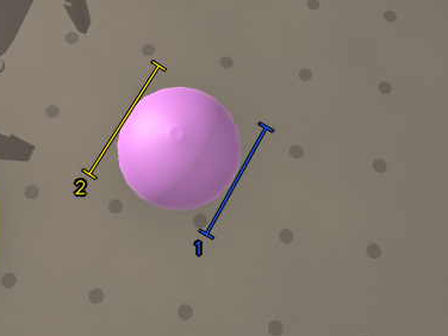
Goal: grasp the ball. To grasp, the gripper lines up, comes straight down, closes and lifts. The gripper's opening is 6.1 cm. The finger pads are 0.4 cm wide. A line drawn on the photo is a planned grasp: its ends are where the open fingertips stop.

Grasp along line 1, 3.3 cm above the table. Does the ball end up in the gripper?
No.
